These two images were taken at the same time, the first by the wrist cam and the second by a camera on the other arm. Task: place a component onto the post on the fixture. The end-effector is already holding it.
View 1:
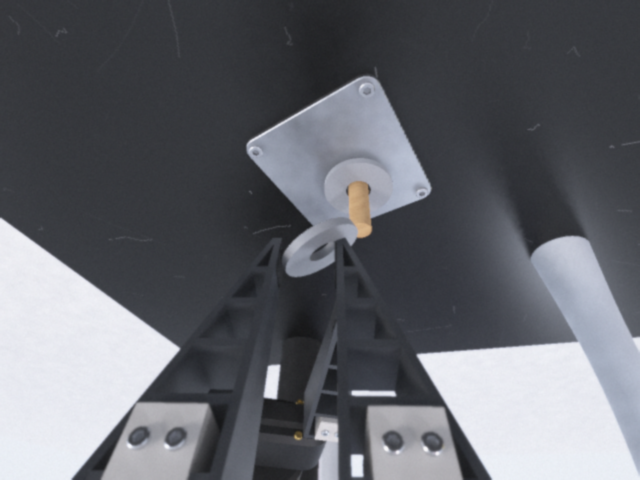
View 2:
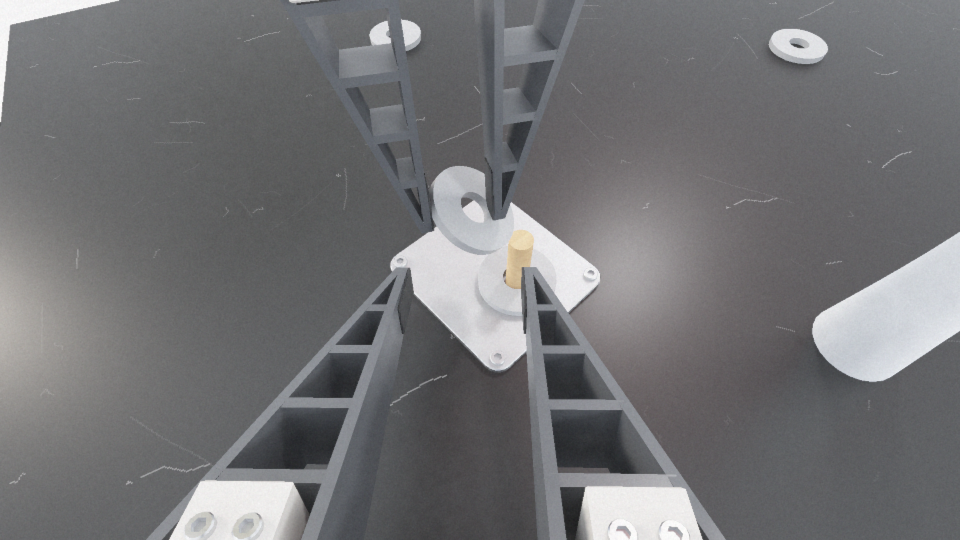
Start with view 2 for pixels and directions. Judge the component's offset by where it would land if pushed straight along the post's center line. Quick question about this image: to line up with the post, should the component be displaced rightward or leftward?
It should be displaced rightward.
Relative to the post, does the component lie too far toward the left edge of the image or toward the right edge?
It lies too far toward the left edge.
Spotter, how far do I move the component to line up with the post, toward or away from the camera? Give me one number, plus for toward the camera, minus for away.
+1 mm
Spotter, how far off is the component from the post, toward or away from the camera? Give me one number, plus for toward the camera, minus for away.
-1 mm
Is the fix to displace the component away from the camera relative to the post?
No
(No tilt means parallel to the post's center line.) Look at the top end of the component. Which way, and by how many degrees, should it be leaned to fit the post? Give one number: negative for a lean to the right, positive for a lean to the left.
+34°
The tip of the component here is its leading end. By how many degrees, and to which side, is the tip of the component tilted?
34° to the left
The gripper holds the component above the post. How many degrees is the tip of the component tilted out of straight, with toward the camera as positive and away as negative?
-4°
